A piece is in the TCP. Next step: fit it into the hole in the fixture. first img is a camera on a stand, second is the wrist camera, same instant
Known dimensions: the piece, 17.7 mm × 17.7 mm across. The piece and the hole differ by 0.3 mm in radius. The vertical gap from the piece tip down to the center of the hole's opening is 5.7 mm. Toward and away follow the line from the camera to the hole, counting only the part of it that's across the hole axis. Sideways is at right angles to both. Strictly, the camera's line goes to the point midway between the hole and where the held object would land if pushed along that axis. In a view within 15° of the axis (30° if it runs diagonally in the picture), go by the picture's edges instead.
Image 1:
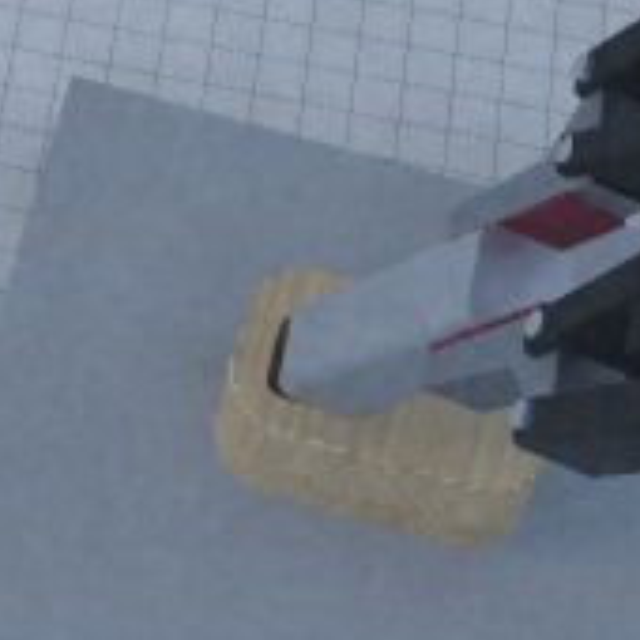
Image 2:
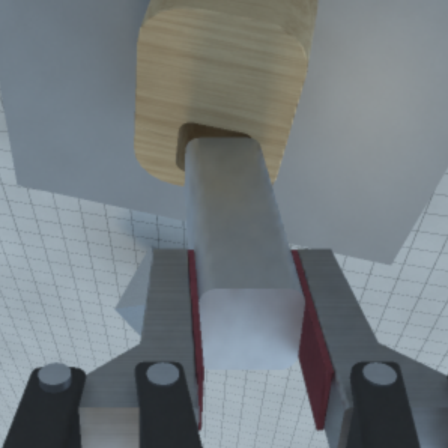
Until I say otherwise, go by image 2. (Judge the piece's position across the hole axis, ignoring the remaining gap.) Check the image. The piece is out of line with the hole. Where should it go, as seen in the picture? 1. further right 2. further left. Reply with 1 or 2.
2
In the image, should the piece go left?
Yes
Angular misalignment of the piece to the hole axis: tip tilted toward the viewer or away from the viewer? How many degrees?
25 deg away
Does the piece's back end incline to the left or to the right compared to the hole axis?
Right
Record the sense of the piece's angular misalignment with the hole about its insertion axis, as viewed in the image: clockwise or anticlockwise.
anticlockwise
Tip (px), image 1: (328, 362)
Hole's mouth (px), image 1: (323, 365)
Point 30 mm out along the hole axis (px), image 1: (354, 273)
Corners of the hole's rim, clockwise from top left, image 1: (283, 310), (383, 337), (364, 421), (262, 392)
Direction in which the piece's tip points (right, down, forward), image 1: [-0.37, 0.30, 0.88]
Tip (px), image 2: (222, 172)
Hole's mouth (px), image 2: (213, 153)
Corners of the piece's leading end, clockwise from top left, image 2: (185, 137), (262, 137), (256, 204), (184, 204)
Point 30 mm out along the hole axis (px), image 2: (188, 253)
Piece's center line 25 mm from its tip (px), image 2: (231, 226)
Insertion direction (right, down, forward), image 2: [0.23, -0.80, 0.55]
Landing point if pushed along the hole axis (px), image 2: (226, 154)
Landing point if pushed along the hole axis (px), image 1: (322, 379)
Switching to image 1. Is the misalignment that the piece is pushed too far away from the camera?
No
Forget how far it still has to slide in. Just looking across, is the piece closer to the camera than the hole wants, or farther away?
closer
